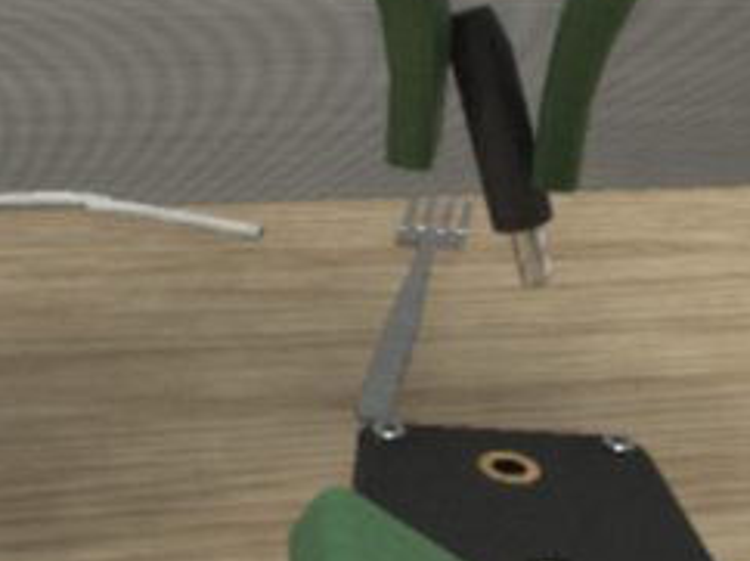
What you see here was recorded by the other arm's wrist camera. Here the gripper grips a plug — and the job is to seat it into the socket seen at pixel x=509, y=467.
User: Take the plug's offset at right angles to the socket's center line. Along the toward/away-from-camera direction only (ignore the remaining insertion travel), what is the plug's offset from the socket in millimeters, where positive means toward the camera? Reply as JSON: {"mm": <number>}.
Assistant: {"mm": -12.0}
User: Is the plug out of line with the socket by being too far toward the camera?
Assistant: No
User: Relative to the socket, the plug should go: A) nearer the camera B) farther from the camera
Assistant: A
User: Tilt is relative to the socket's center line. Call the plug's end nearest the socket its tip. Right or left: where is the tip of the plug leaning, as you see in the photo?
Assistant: right
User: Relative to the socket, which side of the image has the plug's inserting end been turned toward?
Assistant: Right
